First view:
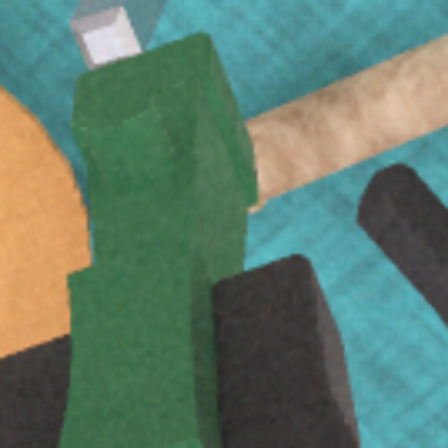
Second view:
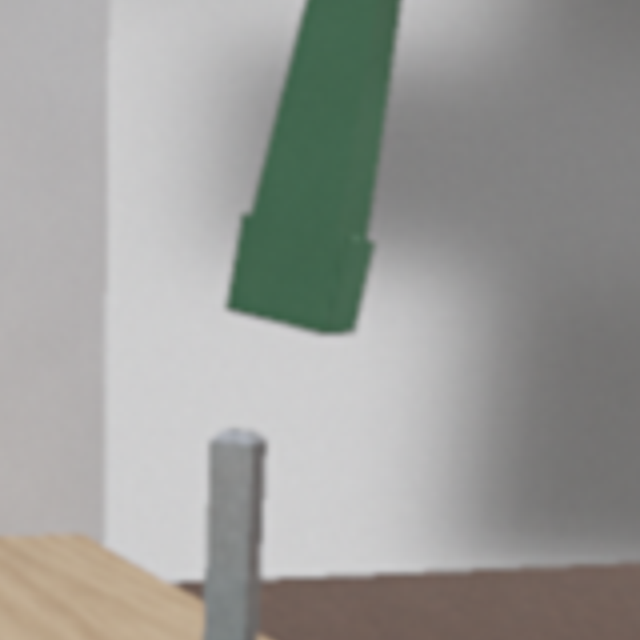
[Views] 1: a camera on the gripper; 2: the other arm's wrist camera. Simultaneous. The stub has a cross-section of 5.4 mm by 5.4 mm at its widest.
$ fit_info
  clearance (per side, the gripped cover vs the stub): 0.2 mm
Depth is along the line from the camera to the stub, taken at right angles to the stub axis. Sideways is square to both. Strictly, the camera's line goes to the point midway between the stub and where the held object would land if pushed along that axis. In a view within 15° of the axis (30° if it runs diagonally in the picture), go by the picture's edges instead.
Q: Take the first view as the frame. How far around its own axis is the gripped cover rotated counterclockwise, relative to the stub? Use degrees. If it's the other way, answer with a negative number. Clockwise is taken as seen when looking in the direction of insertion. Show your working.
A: Across its leading end, its midline runs from [98, 137] to [232, 90]
Matched to the stub, that would run from [98, 138] to [232, 89]
So it's rolled about 1° clockwise
Final answer: -1
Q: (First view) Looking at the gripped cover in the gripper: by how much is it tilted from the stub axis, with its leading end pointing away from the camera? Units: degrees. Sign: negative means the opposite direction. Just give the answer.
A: +6
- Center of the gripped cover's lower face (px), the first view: [165, 114]
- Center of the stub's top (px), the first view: [104, 44]
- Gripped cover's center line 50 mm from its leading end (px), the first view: [169, 428]
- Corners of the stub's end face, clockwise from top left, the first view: [82, 34], [113, 24], [126, 55], [94, 64]
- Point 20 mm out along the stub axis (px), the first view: [59, 141]
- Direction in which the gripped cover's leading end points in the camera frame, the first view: [-0.05, -0.34, 0.94]
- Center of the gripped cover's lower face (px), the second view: [291, 323]
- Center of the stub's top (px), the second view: [239, 430]
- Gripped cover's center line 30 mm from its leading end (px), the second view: [350, 26]
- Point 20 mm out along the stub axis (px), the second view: [246, 249]
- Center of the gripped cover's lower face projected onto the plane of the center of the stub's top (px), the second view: [285, 437]
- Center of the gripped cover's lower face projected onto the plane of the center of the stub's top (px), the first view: [186, 55]
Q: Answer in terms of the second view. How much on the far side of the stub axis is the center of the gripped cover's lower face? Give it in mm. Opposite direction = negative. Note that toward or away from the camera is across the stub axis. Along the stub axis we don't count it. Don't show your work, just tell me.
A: -5.3
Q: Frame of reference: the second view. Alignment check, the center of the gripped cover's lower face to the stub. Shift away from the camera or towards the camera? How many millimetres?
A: Away, 5.3 mm
